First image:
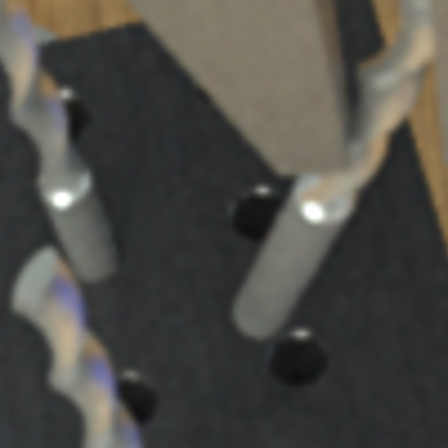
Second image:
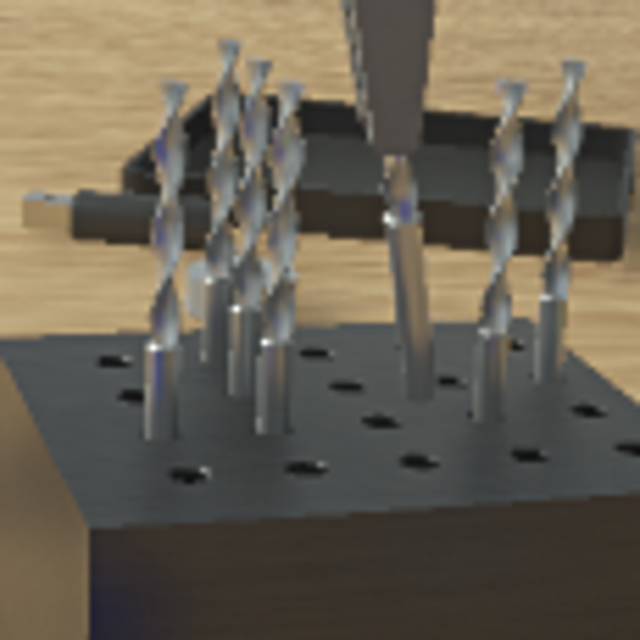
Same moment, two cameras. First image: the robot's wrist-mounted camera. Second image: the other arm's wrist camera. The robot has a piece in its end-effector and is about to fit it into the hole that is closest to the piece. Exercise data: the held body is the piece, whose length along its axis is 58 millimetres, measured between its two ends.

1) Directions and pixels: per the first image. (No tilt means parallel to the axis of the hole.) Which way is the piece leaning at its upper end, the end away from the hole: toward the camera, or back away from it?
Toward the camera
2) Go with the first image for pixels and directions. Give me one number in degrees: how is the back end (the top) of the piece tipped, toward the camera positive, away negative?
+14°
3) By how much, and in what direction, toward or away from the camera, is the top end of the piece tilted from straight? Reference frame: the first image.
14° toward the camera
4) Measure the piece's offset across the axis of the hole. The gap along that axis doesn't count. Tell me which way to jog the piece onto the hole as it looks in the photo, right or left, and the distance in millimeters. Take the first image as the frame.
Right, 2.2 millimeters
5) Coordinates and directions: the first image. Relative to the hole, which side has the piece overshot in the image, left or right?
Left
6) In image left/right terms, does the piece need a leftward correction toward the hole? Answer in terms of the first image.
No
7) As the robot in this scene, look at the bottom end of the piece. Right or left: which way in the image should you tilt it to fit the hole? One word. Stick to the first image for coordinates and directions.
right
